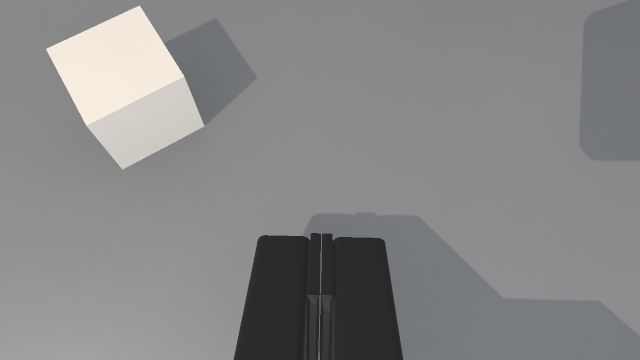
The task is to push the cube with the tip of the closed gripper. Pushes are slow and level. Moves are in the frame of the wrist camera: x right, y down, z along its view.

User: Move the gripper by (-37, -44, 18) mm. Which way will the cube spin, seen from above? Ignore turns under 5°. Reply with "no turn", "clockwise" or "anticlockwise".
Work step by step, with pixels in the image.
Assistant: The push goes from (320, 268) to (168, 76).
In the image, it goes mostly up.
The center of mass is at (130, 90).
The push's line passes right of the center of mass.
Pushing up, right of the center of mass, turns it counterclockwise.
Answer: anticlockwise

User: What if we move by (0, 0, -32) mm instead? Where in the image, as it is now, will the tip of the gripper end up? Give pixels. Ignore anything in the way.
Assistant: (321, 303)
